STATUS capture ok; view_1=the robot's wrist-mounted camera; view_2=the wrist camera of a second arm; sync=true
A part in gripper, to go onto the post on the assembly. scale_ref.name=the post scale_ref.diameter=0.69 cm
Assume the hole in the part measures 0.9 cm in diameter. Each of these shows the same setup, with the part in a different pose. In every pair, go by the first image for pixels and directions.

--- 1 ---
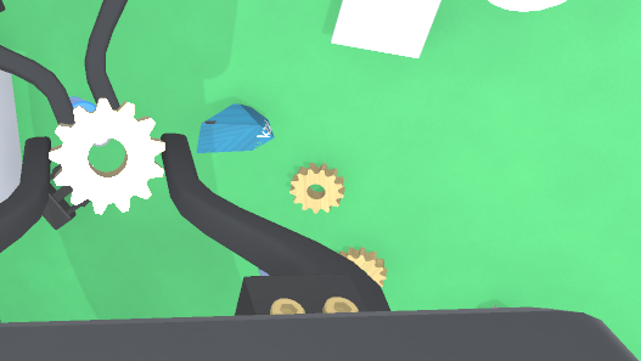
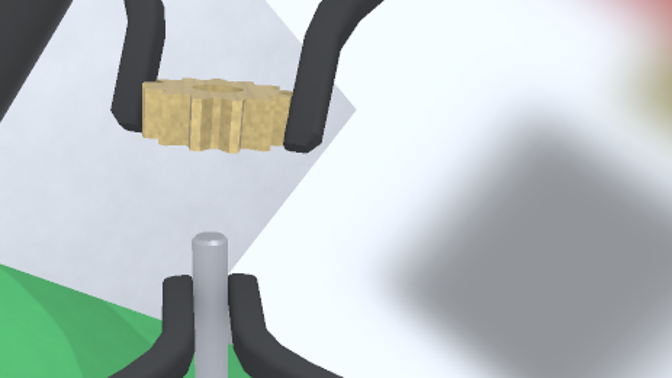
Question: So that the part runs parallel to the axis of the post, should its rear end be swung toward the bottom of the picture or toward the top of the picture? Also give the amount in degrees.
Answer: Up, 0.2 deg
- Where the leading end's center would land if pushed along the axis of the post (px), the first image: x=98, y=145

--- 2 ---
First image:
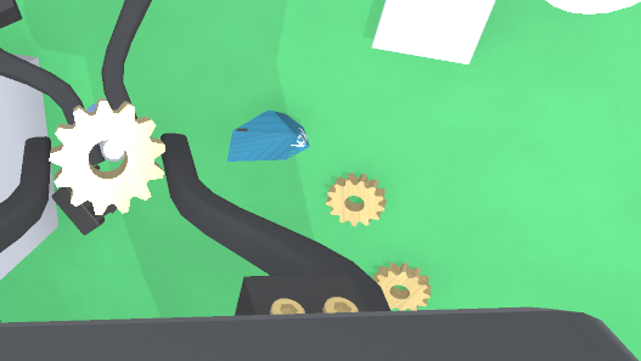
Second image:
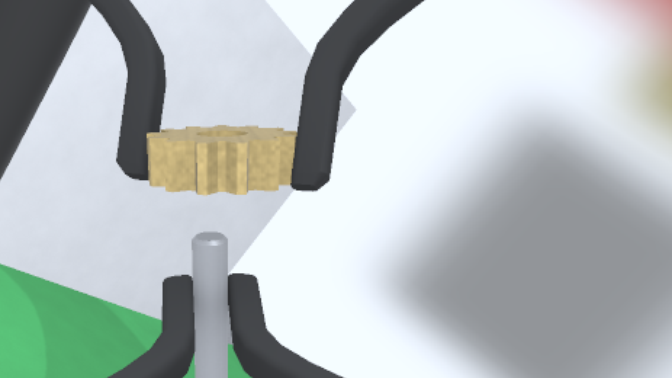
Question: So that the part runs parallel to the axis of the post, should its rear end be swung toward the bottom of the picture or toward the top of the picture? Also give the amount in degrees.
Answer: Up, 3.3 deg
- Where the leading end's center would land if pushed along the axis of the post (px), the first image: x=104, y=147
